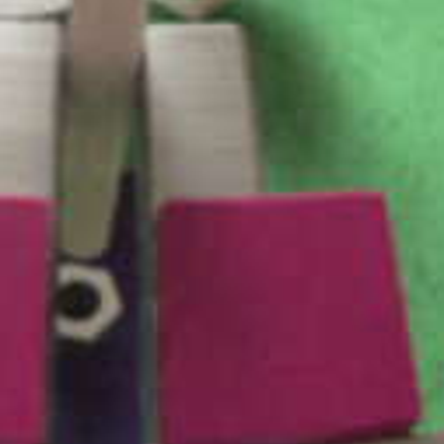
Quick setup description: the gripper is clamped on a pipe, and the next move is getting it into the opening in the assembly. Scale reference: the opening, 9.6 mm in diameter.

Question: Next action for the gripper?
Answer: It's lined up and straight, so slide it straight in.

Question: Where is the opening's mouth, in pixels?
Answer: [77, 300]

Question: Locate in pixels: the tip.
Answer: [82, 236]

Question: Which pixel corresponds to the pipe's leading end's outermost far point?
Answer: [83, 213]

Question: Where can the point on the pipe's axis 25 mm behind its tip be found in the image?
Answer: [90, 167]

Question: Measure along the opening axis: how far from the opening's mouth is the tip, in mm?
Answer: 33 mm

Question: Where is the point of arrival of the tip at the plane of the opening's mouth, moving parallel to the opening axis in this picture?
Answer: [78, 301]
